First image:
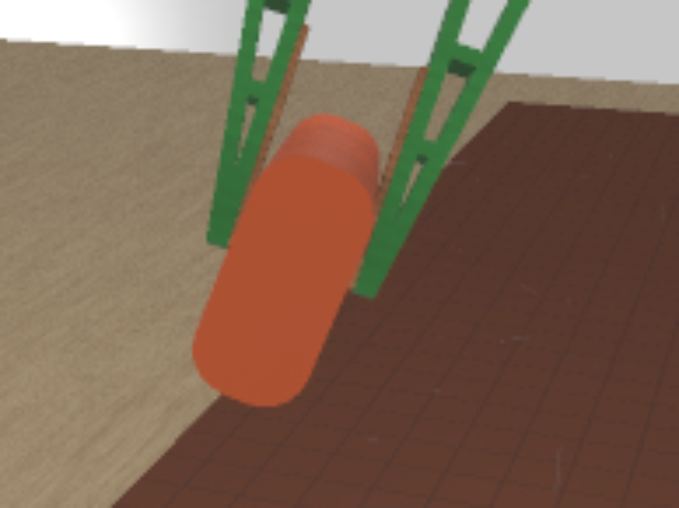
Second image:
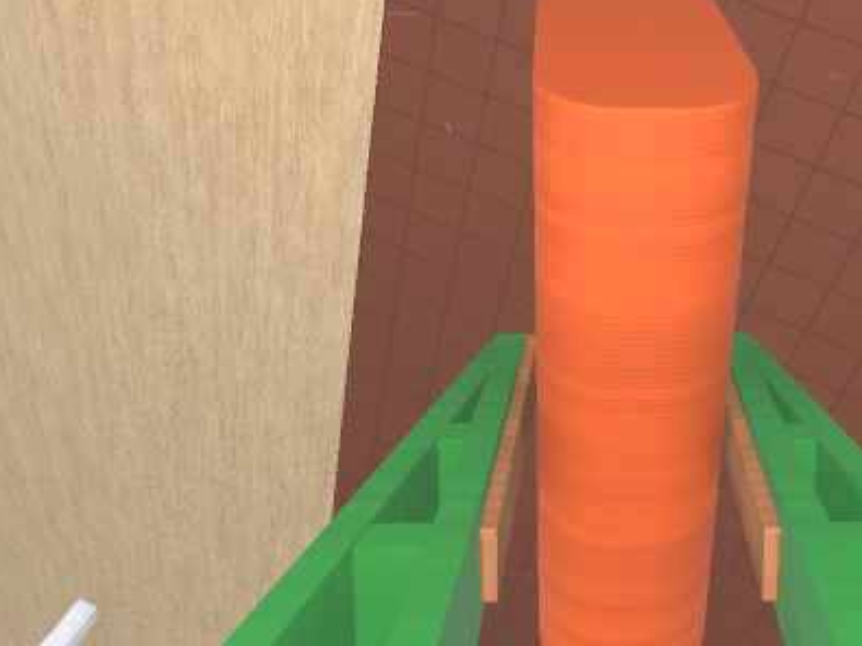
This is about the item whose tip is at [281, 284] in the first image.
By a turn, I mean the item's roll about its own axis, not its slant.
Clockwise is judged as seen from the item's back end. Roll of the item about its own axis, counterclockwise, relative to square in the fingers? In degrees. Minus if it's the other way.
3

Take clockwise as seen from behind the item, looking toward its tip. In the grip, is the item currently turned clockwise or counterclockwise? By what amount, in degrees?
3 deg counterclockwise
